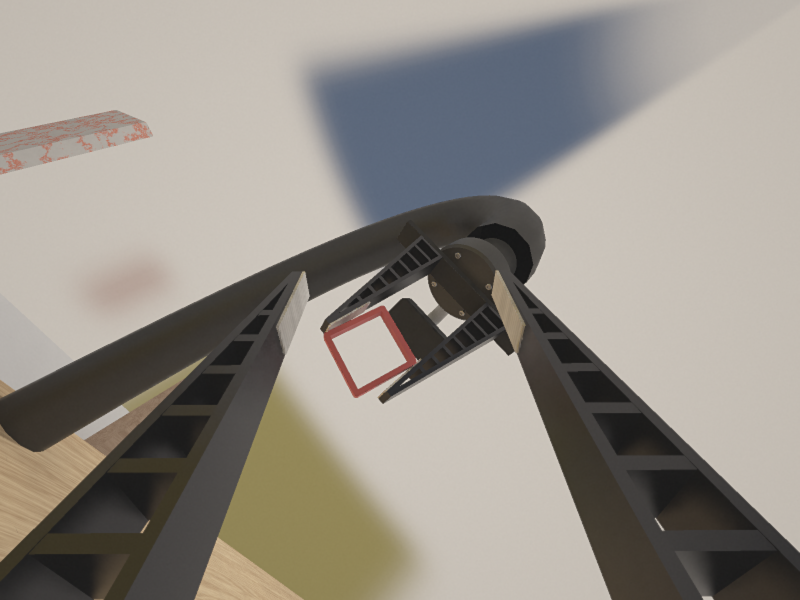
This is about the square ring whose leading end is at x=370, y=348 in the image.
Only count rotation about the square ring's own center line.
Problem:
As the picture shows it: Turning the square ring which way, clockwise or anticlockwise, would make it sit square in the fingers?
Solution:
Anticlockwise
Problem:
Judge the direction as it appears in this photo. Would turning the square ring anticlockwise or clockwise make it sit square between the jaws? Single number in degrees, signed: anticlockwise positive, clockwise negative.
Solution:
12
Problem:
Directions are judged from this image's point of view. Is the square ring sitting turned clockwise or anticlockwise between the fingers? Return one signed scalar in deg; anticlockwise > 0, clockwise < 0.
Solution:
-12
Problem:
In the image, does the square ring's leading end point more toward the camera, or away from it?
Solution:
Toward
